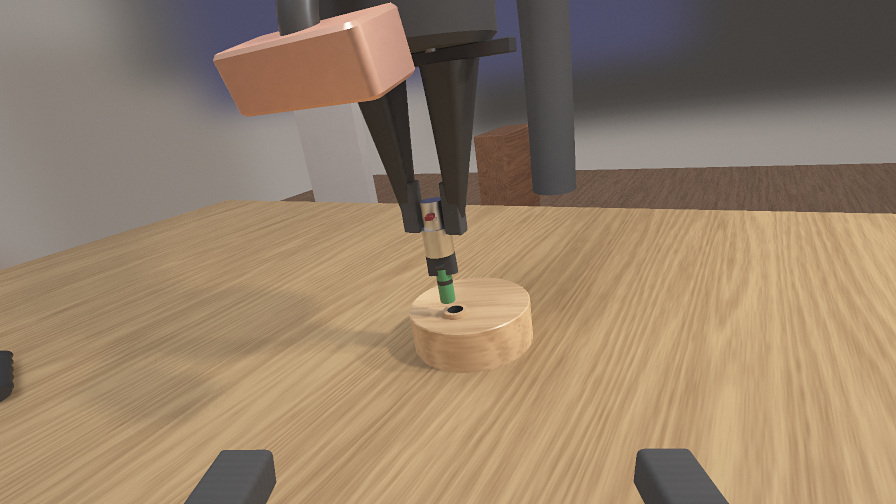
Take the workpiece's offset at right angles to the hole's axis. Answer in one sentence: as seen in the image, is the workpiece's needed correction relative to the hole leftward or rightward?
Its needed correction is rightward.
